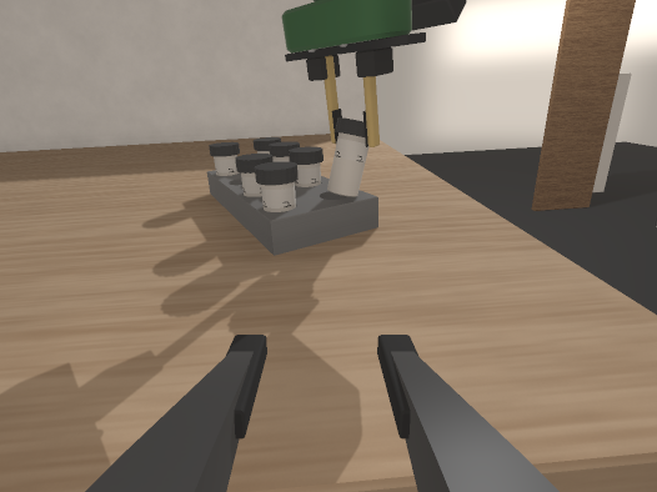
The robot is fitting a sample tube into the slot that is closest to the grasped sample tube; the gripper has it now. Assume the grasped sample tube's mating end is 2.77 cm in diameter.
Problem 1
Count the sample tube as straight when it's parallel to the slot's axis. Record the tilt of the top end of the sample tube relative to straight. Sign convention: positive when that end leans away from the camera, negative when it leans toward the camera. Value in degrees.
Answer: 8°
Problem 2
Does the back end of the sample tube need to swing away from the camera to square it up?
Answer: No
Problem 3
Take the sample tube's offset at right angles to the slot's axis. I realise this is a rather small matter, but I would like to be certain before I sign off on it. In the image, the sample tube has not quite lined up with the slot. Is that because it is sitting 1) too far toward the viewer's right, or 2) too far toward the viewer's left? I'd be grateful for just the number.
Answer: 1
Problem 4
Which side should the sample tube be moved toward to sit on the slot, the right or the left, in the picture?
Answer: left
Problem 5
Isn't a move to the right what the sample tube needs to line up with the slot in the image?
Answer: No
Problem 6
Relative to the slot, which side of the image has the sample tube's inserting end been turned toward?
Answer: Left
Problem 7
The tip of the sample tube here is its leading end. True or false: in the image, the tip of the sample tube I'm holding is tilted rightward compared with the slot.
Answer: False
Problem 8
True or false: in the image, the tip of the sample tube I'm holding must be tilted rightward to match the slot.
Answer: True
